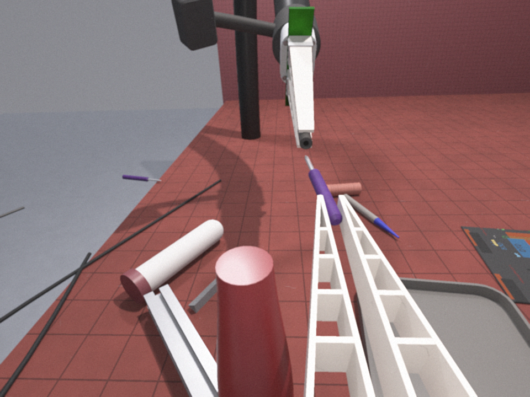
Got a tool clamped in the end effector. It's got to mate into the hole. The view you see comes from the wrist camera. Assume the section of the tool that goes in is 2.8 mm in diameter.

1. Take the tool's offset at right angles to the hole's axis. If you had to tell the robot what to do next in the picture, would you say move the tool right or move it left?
I'd say move it right.

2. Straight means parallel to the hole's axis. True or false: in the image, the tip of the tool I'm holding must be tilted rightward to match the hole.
True

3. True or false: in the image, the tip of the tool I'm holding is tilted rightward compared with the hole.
False

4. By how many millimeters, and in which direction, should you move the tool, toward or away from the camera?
7.4 mm toward the camera
